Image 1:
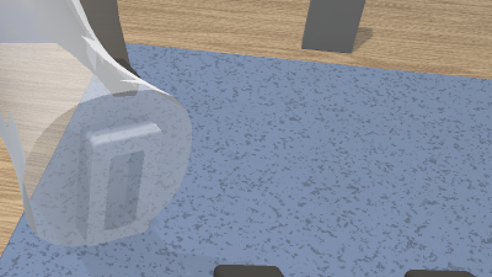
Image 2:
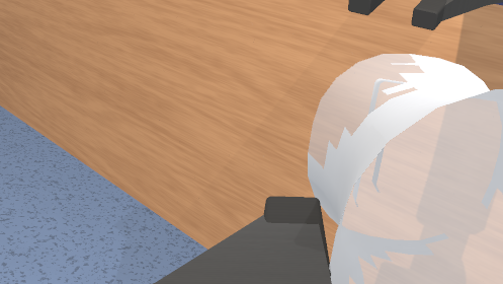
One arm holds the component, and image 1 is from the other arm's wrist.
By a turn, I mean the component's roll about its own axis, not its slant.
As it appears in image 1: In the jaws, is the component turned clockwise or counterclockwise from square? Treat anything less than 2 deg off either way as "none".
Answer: counterclockwise
